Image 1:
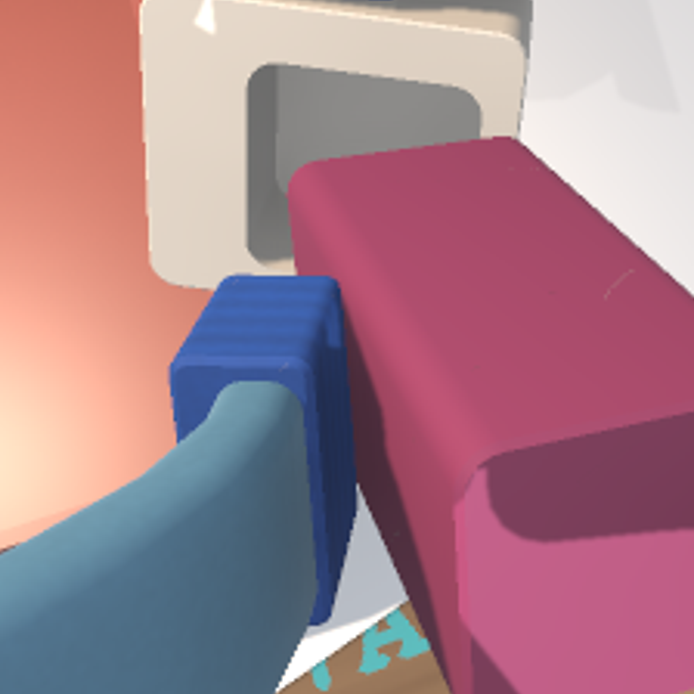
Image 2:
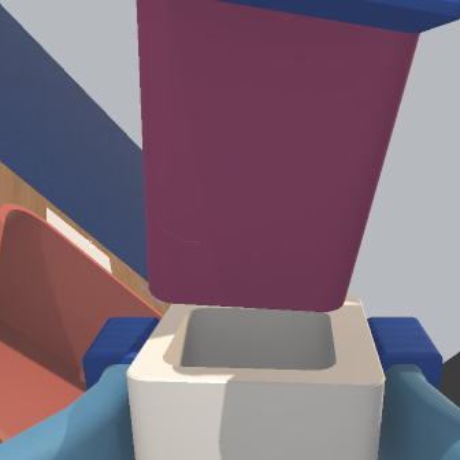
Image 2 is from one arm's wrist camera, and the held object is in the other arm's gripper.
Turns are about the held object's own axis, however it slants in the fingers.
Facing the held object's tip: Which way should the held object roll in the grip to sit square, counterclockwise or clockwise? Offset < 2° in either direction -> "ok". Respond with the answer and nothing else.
ok
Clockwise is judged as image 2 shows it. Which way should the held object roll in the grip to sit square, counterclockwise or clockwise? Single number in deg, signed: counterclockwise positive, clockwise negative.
-1
